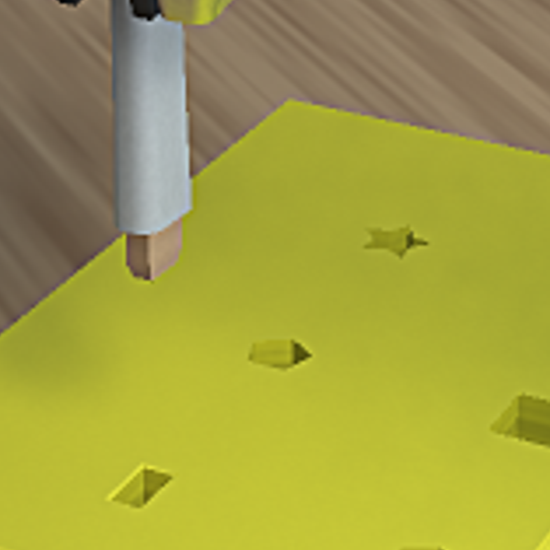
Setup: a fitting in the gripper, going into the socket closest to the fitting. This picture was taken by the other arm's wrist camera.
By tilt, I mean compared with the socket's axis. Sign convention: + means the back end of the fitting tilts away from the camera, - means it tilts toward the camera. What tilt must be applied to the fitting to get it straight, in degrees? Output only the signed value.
-3

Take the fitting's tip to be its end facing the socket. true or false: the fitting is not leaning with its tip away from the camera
true

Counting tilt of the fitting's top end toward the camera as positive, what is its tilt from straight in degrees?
-3°

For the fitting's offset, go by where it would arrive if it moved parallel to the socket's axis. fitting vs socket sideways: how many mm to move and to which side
2 mm, left

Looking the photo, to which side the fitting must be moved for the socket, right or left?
Left

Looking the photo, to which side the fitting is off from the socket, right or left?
Right

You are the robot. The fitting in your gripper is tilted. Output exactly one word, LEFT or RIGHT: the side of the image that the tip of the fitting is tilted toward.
RIGHT
